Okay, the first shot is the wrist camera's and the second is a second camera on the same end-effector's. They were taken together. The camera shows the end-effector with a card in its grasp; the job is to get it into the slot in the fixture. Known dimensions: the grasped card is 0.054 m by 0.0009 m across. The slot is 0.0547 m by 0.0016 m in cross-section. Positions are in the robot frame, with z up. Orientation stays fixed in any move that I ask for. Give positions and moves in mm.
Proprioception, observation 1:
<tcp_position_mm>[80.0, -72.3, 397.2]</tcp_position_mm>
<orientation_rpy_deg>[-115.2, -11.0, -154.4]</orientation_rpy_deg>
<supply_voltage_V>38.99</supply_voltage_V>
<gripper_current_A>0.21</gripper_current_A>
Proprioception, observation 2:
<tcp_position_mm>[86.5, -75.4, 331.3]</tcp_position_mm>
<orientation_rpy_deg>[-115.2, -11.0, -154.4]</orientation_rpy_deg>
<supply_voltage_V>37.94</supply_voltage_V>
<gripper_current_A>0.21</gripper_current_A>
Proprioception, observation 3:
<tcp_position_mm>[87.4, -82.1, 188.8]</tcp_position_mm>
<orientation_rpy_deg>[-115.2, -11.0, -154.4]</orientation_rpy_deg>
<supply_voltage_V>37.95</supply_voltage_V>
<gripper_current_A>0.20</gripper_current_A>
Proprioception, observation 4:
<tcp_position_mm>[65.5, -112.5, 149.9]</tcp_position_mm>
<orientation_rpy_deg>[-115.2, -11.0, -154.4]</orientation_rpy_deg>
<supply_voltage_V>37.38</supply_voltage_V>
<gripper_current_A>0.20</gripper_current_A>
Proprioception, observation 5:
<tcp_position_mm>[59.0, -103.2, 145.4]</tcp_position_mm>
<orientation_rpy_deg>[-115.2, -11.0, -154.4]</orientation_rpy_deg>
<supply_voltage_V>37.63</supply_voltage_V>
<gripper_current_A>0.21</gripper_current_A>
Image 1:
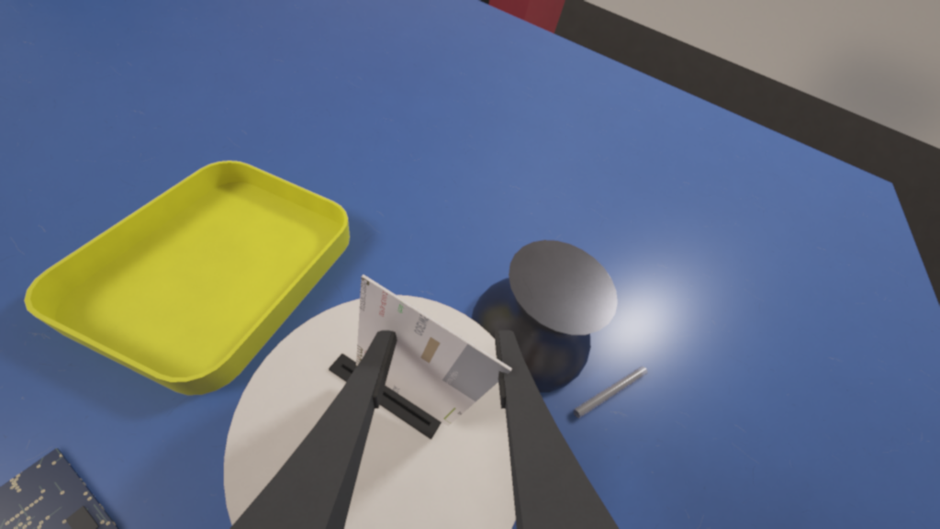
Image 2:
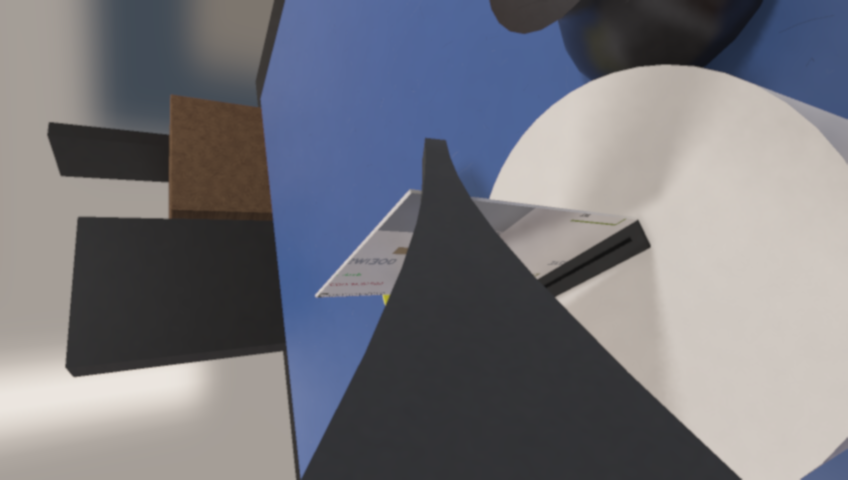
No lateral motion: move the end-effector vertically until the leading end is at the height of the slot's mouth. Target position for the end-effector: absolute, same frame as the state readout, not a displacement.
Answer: [59.0, -103.2, 137.3]
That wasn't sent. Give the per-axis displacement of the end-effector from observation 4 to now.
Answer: [-6.5, 9.3, -4.5]
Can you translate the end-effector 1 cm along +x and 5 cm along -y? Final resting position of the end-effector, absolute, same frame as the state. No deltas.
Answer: [69.0, -153.2, 145.4]
